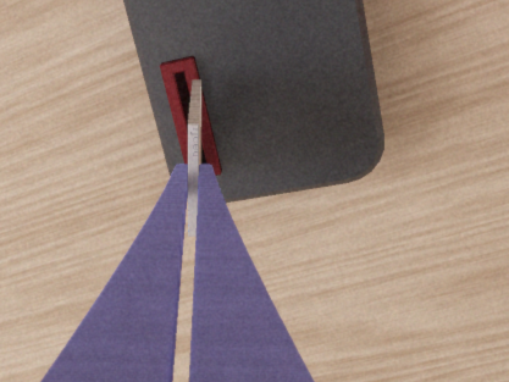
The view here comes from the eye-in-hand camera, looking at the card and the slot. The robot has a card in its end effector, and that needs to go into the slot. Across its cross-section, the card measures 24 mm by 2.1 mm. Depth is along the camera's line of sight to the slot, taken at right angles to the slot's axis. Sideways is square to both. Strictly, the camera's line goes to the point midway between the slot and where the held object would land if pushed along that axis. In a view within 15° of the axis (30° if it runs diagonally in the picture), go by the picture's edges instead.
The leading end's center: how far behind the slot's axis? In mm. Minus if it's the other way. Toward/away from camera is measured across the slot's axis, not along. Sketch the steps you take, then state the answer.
Leading end at [196, 127], slot at [190, 121]
Gap along the axis ≈ 2.0 mm
Pushed straight in, it lands at [197, 125]
Its miss has a component of 0.9 px away from the viewer
Scale that way ≈ 3.87 px/mm
Offset = 0.9 / 3.87 = 0.2 mm
Answer: 0.2

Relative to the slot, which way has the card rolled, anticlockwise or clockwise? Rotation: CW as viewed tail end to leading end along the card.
Clockwise

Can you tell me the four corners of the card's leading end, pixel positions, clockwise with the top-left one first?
[192, 79], [201, 79], [200, 173], [192, 173]

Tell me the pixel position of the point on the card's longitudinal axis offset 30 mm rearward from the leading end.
[193, 178]

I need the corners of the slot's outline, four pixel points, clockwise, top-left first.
[173, 74], [183, 71], [207, 166], [197, 167]

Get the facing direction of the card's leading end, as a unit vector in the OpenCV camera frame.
[0.06, -0.36, 0.93]

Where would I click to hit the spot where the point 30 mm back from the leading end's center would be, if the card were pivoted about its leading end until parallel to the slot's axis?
[176, 171]
